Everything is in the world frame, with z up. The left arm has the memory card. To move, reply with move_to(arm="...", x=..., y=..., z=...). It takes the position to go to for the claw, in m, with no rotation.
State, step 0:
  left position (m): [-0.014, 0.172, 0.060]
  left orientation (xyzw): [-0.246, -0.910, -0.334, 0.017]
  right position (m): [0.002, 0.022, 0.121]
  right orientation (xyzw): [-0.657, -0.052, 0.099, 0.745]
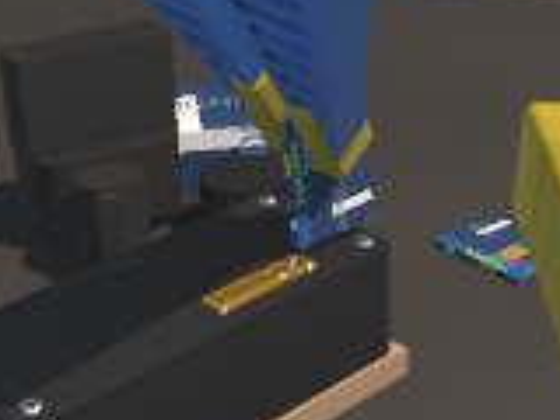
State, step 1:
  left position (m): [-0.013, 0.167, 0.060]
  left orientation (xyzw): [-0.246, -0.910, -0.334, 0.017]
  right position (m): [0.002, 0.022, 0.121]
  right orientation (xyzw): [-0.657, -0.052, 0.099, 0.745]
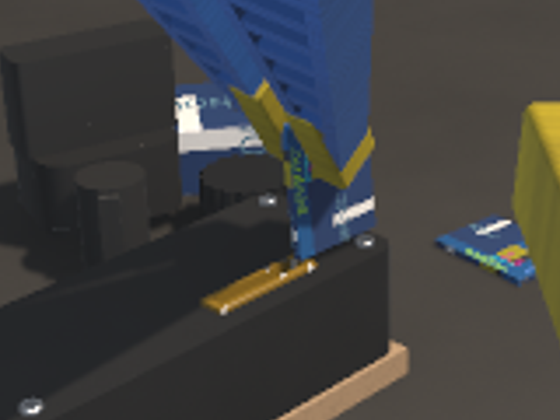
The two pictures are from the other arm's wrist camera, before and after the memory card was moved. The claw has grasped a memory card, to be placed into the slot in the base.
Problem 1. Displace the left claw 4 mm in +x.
move_to(arm="left", x=-0.009, y=0.167, z=0.060)
